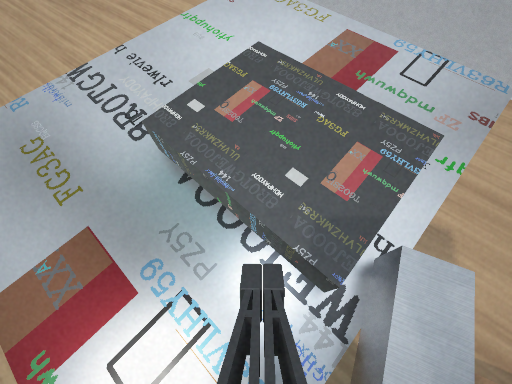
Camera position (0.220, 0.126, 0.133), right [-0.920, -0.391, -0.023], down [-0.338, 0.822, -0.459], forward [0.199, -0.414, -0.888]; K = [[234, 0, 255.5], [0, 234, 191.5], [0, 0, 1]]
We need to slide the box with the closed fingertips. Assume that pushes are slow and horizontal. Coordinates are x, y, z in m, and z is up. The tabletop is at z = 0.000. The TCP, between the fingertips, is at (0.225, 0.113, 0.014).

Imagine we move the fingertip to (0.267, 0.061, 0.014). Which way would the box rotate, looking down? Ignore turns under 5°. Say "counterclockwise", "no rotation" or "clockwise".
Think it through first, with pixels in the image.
The push goes from (262, 279) to (230, 168).
In the image, it goes mostly up.
The center of mass is at (285, 143).
The push's line passes left of the center of mass.
Pushing up, left of the center of mass, turns it clockwise.
Answer: clockwise
